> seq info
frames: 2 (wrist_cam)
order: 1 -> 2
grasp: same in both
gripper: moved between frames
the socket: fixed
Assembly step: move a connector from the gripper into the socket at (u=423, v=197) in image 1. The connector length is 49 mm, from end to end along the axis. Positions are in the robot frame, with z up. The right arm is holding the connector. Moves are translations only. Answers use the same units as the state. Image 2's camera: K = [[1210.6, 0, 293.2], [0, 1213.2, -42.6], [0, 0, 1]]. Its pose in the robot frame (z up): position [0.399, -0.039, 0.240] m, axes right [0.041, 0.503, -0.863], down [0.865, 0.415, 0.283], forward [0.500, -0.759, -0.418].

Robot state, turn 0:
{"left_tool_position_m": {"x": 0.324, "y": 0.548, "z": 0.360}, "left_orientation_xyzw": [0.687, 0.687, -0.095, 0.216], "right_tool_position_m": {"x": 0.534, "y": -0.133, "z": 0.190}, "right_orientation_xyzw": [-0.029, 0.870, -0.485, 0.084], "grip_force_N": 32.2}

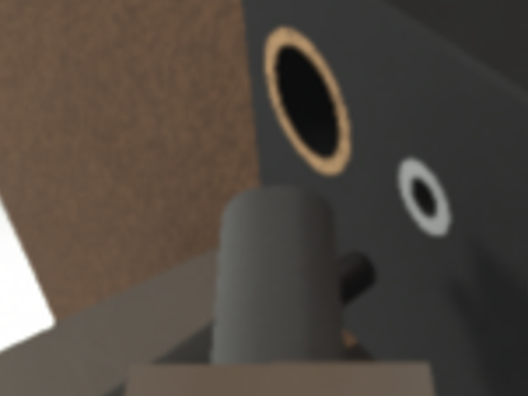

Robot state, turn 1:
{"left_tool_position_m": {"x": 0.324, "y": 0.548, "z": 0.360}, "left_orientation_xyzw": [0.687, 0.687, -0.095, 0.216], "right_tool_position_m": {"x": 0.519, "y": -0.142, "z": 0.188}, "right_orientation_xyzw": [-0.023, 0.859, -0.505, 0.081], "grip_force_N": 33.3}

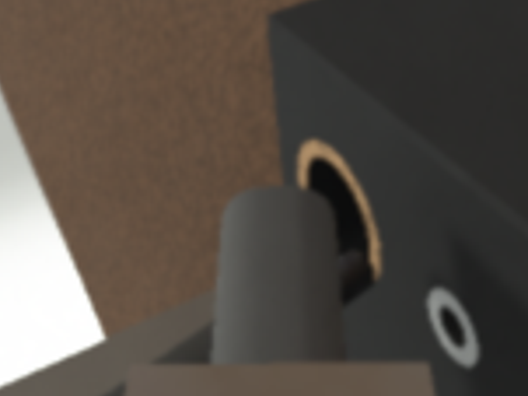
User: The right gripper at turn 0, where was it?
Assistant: {"x": 0.534, "y": -0.133, "z": 0.190}
